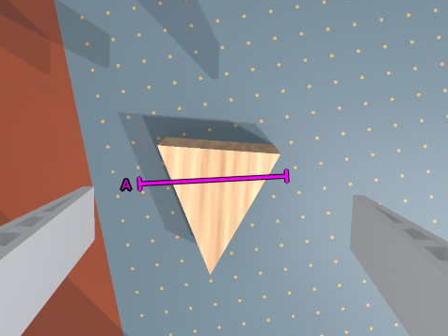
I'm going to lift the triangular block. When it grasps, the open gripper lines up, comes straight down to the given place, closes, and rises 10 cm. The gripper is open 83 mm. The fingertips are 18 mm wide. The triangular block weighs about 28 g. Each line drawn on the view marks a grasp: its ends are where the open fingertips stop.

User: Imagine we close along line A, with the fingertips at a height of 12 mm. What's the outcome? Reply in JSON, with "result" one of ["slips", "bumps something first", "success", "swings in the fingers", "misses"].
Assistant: {"result": "success"}
